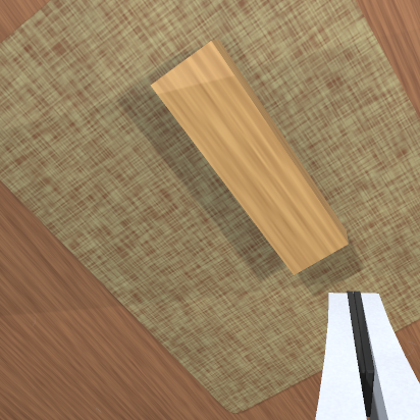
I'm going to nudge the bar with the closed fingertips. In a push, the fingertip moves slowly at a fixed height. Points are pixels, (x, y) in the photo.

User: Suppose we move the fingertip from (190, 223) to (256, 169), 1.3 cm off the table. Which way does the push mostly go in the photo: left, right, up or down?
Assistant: right

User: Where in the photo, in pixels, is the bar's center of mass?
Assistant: (259, 165)

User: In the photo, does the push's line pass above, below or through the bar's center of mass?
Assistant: Through it

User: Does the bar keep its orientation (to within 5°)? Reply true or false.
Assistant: true
